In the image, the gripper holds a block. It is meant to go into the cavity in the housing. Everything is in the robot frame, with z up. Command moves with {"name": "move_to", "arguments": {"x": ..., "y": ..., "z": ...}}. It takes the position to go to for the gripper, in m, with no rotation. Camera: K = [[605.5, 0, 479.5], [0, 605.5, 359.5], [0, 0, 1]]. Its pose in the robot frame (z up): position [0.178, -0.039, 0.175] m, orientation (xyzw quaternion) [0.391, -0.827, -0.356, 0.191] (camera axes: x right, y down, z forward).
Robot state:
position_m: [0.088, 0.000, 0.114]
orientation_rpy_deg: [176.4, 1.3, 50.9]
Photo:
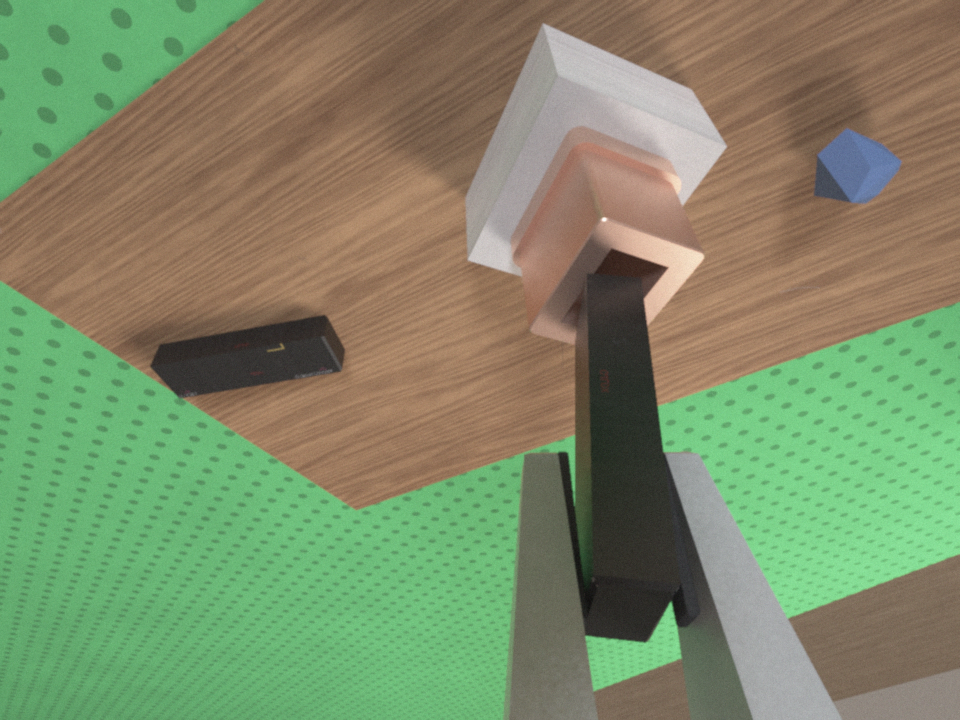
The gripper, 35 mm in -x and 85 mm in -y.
{"name": "move_to", "arguments": {"x": 0.053, "y": -0.085, "z": 0.114}}

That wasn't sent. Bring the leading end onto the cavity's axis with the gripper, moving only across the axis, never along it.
{"name": "move_to", "arguments": {"x": 0.089, "y": -0.003, "z": 0.114}}
